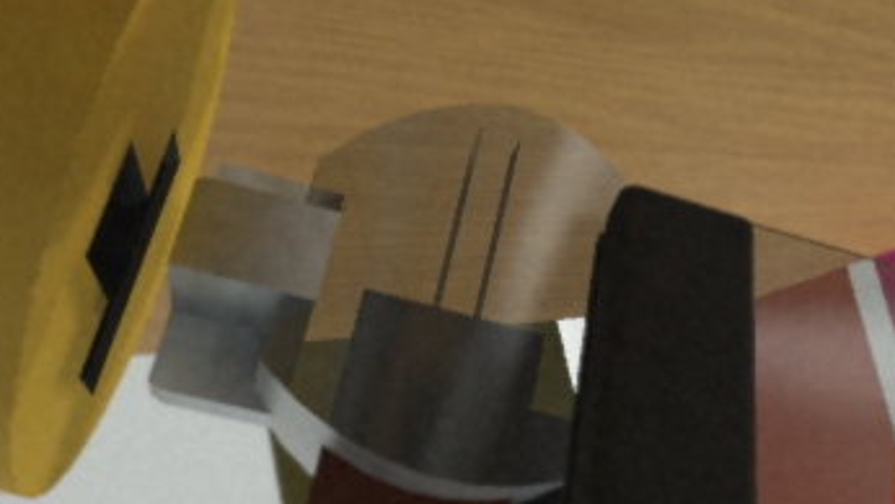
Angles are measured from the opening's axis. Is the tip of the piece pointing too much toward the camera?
Yes
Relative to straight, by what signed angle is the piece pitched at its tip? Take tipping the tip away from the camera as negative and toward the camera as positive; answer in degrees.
+2.5°
